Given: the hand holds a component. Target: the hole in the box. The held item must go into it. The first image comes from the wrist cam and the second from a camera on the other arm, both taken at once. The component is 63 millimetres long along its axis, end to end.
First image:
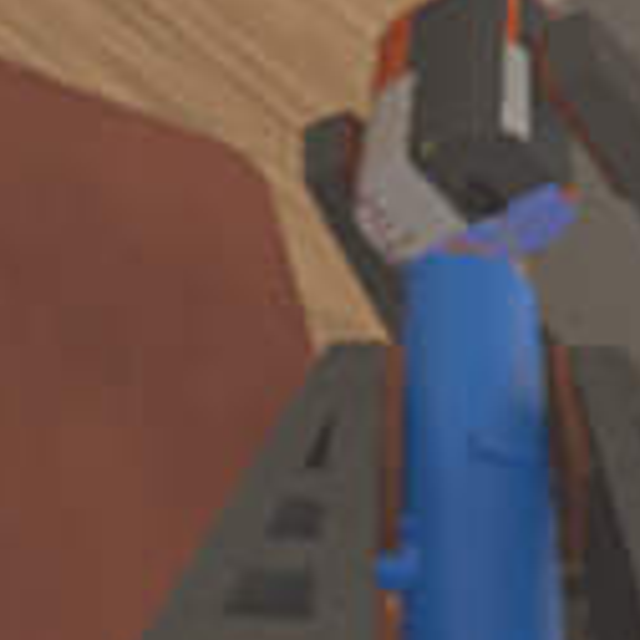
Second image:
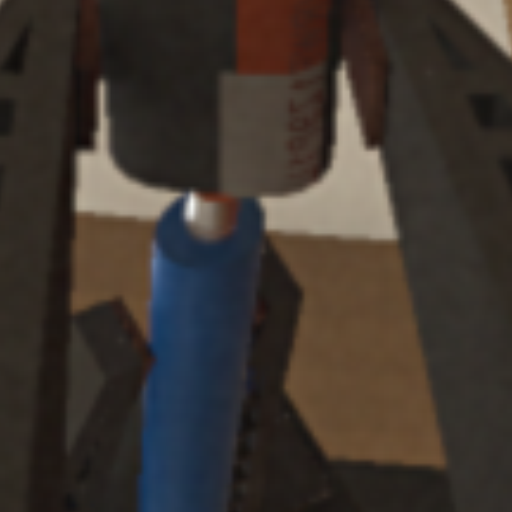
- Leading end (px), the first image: [468, 254]
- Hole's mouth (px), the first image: [485, 199]
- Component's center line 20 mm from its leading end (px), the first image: [473, 401]
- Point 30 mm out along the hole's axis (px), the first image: [476, 426]
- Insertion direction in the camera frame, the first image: [0.00, -0.61, 0.79]
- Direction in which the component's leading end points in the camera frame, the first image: [-0.06, -0.58, 0.81]
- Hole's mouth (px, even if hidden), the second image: [193, 131]
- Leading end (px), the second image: [214, 185]
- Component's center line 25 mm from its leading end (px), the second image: [199, 344]
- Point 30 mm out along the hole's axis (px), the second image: [198, 334]
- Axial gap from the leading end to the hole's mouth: 7 mm
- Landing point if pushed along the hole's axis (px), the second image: [214, 133]
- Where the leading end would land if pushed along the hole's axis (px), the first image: [470, 208]

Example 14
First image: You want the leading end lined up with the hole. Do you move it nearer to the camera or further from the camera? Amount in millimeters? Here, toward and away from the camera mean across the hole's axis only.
1 mm nearer

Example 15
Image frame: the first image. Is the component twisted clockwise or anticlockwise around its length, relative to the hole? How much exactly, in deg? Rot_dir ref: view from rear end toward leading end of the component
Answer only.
30° anticlockwise

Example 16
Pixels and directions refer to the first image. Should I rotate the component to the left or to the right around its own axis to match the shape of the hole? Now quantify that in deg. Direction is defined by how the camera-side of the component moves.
30° right

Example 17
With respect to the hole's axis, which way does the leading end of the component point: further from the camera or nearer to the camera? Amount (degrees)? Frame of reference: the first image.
3° further

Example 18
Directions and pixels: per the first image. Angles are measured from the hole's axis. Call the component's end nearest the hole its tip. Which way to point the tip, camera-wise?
Toward the camera.

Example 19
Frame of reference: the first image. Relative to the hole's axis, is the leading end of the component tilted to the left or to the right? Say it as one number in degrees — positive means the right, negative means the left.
-3

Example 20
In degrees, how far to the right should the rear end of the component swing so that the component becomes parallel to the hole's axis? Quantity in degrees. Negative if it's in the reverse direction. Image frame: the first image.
-3
